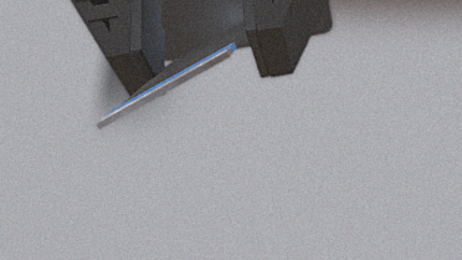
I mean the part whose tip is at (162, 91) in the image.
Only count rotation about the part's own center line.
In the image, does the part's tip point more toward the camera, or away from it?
toward
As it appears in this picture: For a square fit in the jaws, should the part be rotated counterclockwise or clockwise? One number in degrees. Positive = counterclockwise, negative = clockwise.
-19
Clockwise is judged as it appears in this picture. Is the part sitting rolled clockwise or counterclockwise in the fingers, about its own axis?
counterclockwise
